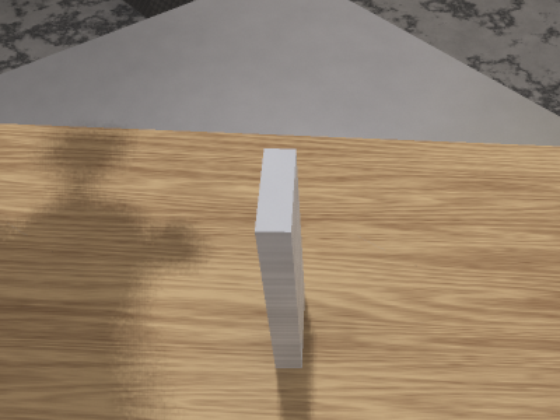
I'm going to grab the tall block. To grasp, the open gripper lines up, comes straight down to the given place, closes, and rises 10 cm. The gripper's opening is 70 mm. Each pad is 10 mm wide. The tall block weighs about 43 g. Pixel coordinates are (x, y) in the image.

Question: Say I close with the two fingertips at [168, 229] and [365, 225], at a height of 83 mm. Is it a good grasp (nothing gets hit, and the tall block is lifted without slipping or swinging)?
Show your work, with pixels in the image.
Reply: Way in: clear.
The fingers overlap it by 9 mm from their tips.
Width at the pads: 12 mm
Once gripped, the pads press on it head-on.
Weight: about 43 g
Center of mass: [284, 268], 11 mm horizontally from the middle of where it's gripped
The pads can hold that.
Answer: Yes.
